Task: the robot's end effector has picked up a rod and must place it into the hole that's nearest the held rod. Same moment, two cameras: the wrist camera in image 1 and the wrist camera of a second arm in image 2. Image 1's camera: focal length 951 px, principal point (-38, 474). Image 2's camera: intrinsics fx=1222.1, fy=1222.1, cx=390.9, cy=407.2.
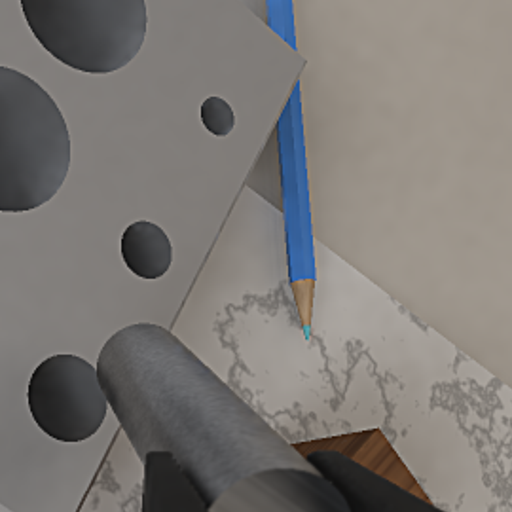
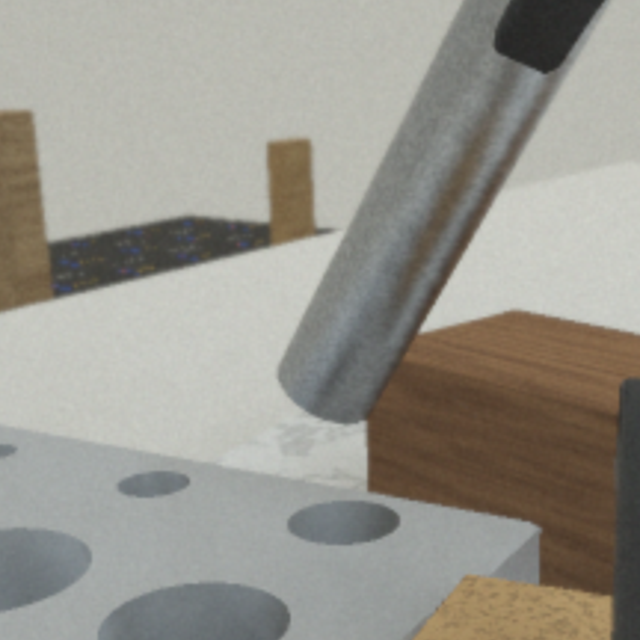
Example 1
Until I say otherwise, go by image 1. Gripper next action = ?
Swing the rod's tail end 17 degrees up in the image and 29 degrees away from the camera, pivoting on its leading end. Shift the rod 4.9 mm towards the camera. Then guide it straight in.
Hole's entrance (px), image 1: (68, 398)
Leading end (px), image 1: (141, 368)
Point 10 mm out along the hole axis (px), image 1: (90, 389)
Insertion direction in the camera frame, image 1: [-0.36, 0.10, 0.93]
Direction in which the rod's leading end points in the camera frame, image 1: [0.00, -0.34, 0.94]
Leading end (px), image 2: (325, 387)
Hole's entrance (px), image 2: (343, 521)
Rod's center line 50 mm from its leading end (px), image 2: (463, 134)
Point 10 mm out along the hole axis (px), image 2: (341, 465)
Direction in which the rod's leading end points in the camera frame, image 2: [-0.42, 0.72, 0.55]
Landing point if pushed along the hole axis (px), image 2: (330, 512)
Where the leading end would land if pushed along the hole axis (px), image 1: (86, 388)
